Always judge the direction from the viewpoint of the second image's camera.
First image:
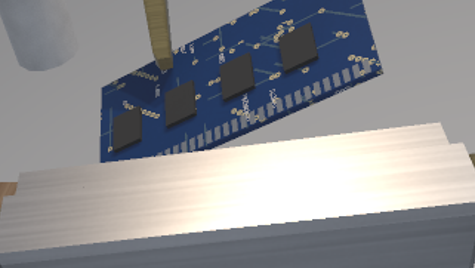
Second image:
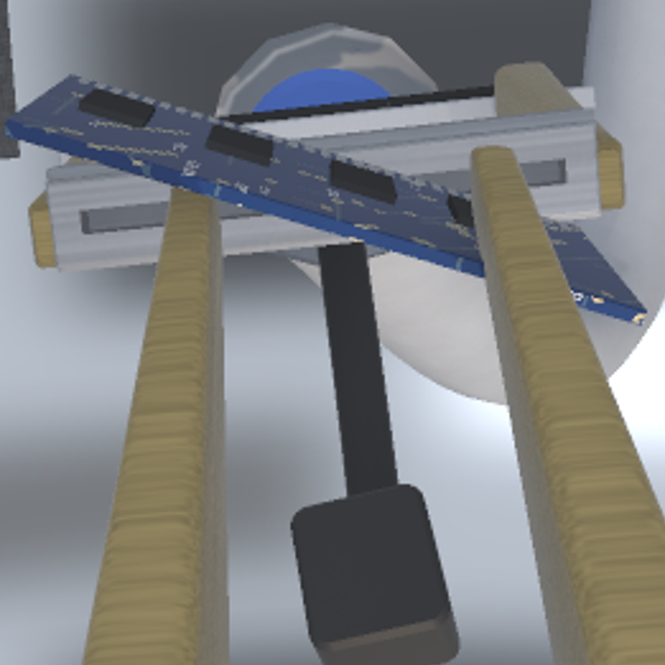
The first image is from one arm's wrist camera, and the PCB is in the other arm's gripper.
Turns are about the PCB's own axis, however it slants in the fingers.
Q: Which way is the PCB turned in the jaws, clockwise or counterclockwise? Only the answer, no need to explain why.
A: clockwise
